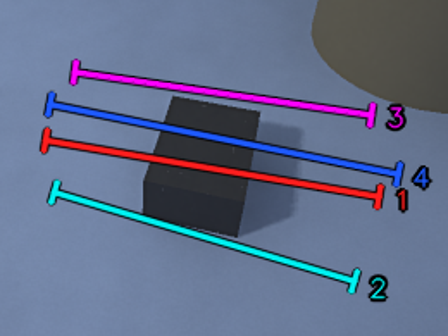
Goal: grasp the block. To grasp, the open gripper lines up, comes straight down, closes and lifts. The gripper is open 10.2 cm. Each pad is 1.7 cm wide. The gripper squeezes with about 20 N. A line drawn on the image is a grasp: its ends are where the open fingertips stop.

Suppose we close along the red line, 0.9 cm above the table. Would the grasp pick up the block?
Yes
